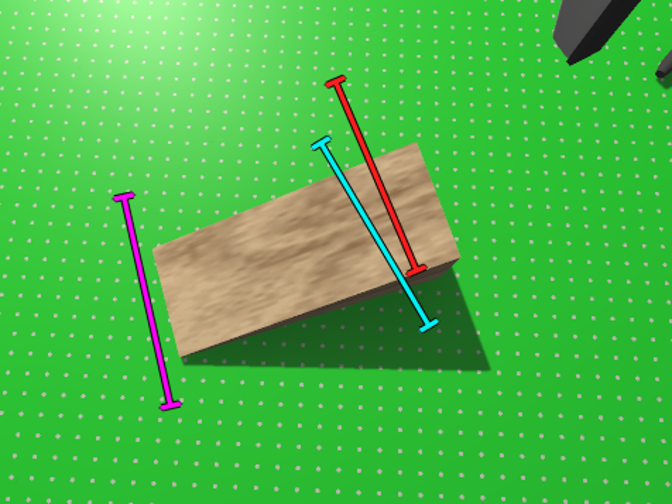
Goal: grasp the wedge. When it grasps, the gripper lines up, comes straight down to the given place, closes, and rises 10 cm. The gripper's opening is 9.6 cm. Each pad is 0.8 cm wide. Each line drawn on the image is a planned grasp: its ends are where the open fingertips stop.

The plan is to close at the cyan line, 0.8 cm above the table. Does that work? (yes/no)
yes
